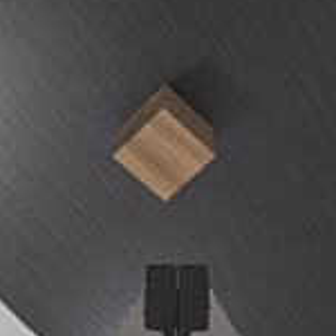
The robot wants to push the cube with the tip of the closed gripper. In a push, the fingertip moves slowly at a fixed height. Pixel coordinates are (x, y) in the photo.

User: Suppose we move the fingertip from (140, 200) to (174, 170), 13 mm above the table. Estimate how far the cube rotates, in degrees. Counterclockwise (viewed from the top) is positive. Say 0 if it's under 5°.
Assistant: 29
